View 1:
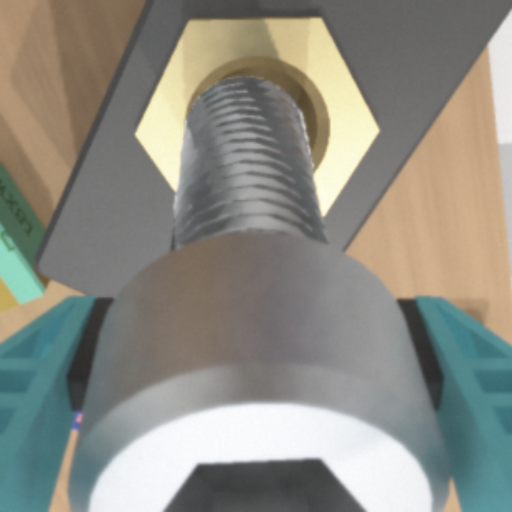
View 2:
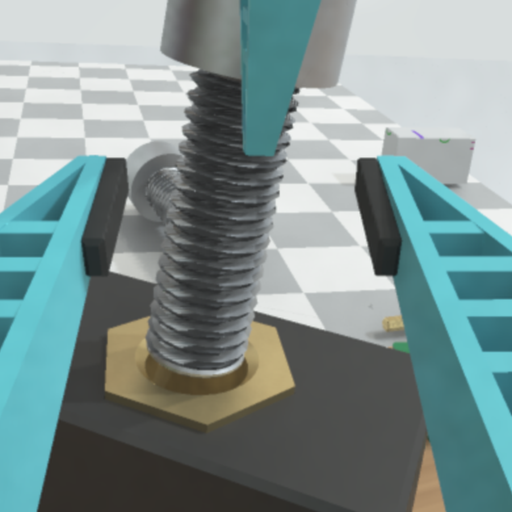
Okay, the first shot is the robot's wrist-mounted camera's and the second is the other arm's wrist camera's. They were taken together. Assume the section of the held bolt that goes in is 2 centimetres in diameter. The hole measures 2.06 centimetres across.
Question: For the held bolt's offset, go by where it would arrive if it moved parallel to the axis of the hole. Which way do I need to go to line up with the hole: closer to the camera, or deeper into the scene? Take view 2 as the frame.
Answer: Deeper into the scene.
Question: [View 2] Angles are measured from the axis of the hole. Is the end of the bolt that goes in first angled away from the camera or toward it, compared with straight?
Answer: toward
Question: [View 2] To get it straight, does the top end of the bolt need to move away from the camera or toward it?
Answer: Toward
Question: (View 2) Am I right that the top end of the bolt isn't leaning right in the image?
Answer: No
